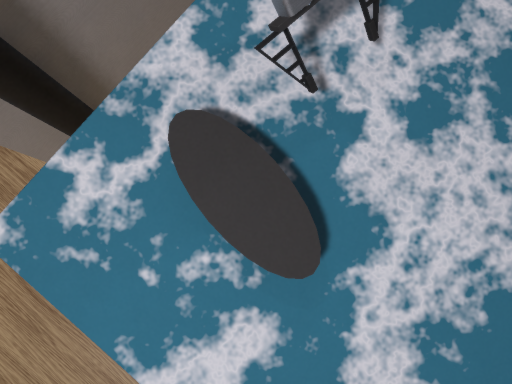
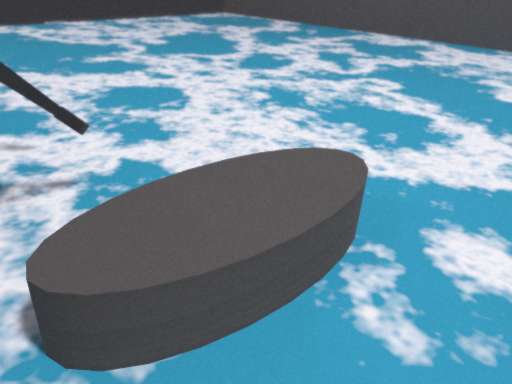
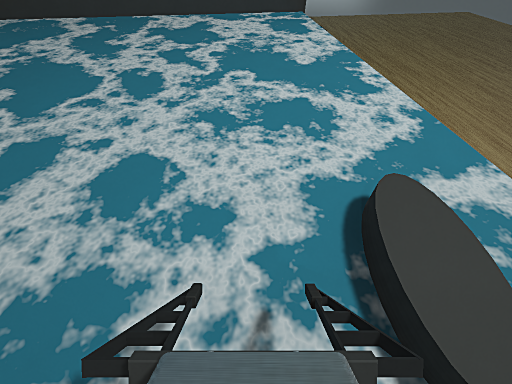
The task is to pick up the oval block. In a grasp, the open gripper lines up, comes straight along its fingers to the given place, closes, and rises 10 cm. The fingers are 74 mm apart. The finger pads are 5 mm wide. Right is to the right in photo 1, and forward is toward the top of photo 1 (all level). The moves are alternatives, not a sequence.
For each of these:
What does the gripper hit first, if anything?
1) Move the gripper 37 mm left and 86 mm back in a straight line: Nothing
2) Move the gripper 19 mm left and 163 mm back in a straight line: Nothing
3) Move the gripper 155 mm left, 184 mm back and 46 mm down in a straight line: The oval block
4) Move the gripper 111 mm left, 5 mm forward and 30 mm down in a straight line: Nothing
